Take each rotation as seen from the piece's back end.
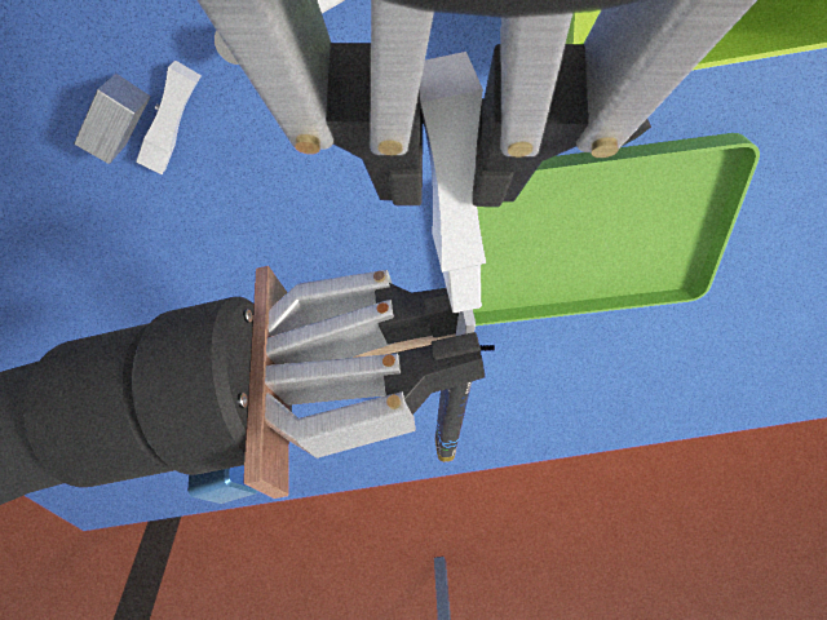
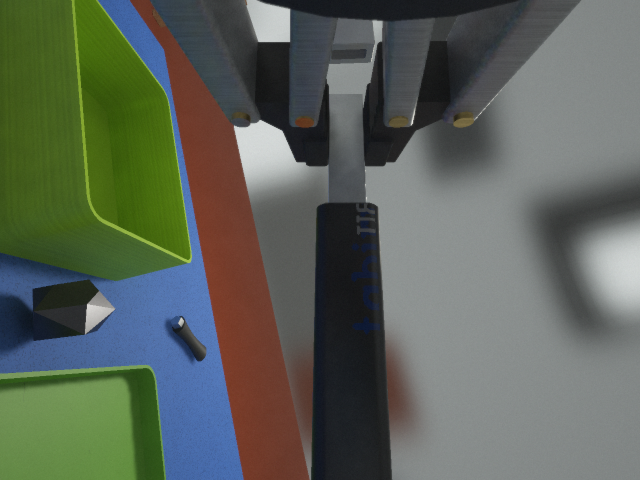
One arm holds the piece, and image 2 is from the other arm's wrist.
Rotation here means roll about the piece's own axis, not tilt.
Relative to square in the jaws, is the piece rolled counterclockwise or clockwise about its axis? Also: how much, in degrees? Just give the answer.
Counterclockwise, 10°
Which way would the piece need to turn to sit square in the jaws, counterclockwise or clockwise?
Clockwise
